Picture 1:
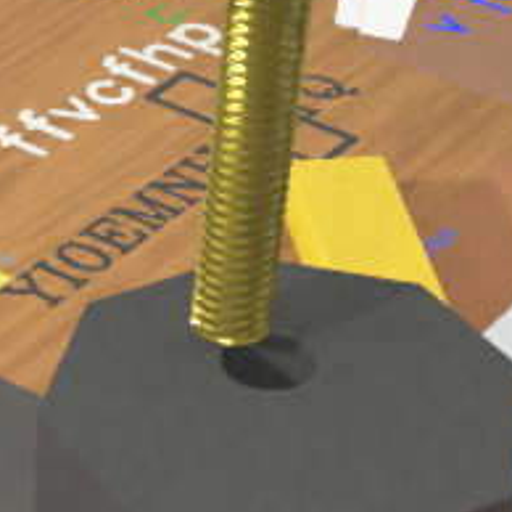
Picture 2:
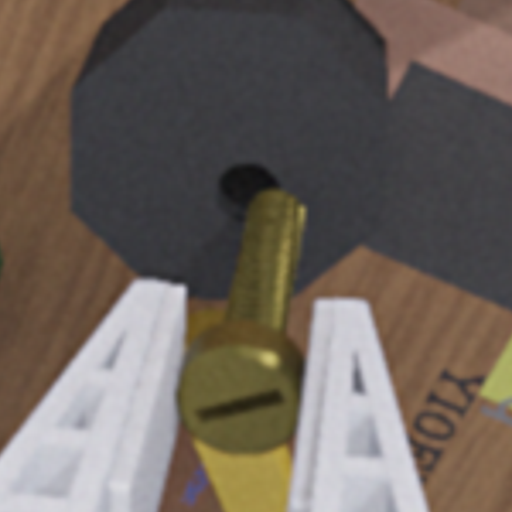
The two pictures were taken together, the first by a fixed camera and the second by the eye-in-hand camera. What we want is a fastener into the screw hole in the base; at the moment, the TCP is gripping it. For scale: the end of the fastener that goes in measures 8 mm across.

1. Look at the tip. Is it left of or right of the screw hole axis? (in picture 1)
Left

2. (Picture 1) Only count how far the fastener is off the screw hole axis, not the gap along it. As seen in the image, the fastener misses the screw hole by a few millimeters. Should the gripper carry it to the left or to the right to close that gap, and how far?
To the right, 3.8 mm

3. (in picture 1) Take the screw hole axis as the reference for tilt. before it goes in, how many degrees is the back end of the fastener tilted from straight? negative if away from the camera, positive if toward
-3°

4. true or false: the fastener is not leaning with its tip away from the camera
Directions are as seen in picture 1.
true

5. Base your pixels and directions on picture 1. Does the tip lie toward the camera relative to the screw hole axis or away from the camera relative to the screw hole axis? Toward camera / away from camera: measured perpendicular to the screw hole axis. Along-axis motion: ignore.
Away

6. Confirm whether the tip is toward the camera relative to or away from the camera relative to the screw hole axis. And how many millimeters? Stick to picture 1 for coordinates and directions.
2.5 mm away
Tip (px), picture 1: (230, 325)
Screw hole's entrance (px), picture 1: (268, 361)
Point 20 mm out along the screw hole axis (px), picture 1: (280, 182)
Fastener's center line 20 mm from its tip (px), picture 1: (252, 142)
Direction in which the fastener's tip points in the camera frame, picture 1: [-0.08, 0.89, 0.45]
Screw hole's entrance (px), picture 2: (248, 193)
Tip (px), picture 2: (276, 213)
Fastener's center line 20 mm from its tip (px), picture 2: (262, 288)
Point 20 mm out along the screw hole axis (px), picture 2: (238, 258)
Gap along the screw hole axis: 2.1 mm
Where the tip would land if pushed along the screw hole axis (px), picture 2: (277, 206)
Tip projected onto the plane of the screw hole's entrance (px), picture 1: (229, 343)
